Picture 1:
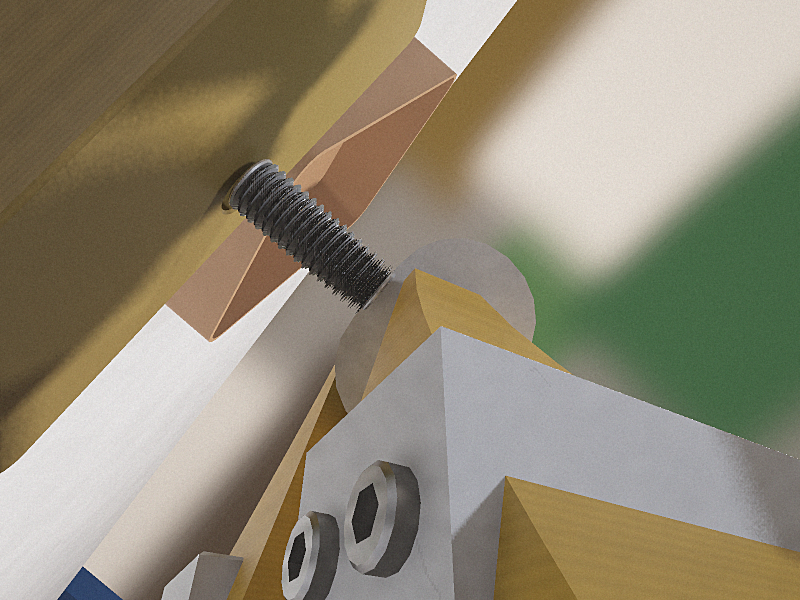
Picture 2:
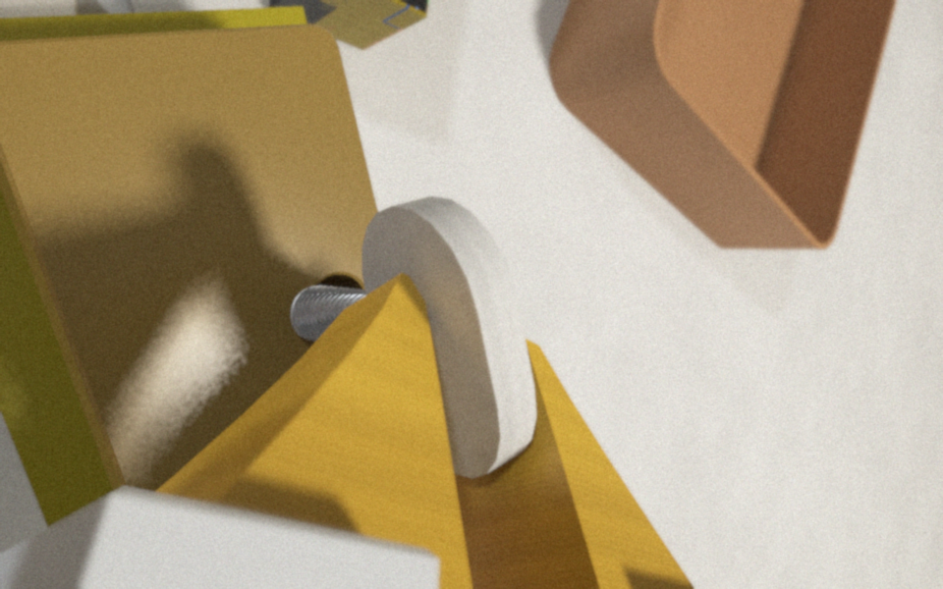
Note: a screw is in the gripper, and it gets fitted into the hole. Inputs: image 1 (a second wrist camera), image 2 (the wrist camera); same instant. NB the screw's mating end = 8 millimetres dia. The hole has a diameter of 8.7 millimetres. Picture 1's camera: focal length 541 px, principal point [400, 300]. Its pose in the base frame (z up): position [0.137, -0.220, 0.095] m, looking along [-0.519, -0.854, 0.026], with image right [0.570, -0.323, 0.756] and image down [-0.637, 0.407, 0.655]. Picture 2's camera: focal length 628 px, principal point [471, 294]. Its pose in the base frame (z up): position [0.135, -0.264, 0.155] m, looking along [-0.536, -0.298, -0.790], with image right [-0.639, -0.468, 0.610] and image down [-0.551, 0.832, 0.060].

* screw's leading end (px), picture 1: [249, 181]
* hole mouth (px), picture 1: [246, 187]
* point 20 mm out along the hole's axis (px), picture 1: [359, 285]
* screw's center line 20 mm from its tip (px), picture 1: [369, 285]
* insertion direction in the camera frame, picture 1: [-0.76, -0.65, -0.03]
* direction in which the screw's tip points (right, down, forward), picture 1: [-0.76, -0.65, -0.03]
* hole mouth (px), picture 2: [340, 304]
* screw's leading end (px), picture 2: [316, 312]
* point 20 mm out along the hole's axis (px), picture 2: [414, 316]
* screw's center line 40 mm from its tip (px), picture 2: [502, 350]
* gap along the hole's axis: 1.1 mm
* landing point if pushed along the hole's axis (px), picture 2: [312, 312]
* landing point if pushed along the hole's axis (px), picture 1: [242, 175]
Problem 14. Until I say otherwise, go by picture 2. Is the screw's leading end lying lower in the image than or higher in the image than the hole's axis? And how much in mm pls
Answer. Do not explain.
lower, 1.8 mm
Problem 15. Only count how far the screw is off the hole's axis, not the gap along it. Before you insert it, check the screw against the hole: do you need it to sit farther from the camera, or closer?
Farther
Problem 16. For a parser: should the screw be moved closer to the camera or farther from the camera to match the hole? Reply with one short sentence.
It should be moved farther from the camera.
